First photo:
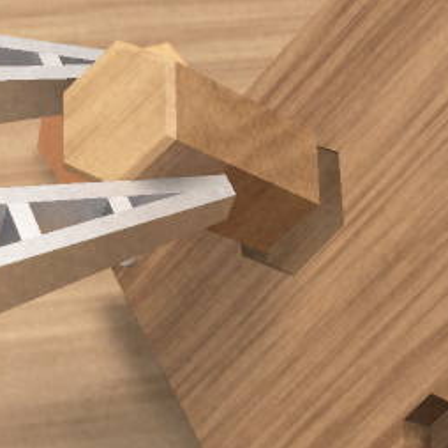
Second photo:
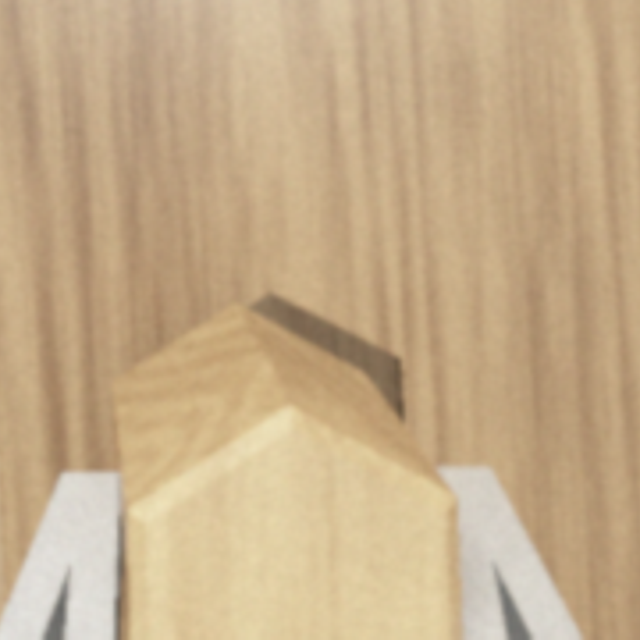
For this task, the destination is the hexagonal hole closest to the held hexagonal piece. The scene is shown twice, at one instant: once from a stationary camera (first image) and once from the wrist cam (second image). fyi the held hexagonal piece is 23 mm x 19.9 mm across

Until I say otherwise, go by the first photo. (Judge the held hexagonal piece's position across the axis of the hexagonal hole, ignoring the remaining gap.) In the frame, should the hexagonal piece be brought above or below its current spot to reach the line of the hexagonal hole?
Below
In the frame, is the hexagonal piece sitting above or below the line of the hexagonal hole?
Above
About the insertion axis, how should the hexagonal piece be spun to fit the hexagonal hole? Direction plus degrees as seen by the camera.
CCW 2°
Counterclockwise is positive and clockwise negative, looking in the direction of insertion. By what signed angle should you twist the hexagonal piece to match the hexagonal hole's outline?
+2°
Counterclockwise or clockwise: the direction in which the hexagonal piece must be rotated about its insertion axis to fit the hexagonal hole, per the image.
counterclockwise
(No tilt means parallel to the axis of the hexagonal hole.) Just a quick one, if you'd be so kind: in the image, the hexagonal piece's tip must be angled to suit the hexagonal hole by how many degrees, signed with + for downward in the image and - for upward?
-2°
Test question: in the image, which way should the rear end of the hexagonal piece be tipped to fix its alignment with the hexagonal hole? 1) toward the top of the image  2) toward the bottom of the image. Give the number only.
2
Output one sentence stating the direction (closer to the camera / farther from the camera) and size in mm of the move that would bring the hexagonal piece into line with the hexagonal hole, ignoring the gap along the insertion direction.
Move it 2.6 mm closer to the camera.
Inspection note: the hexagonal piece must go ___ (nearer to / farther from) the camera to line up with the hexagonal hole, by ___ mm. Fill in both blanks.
Nearer to, 2.6 mm
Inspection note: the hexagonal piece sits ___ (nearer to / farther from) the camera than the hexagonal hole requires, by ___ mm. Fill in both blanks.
Farther from, 2.6 mm
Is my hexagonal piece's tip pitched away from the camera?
Yes.
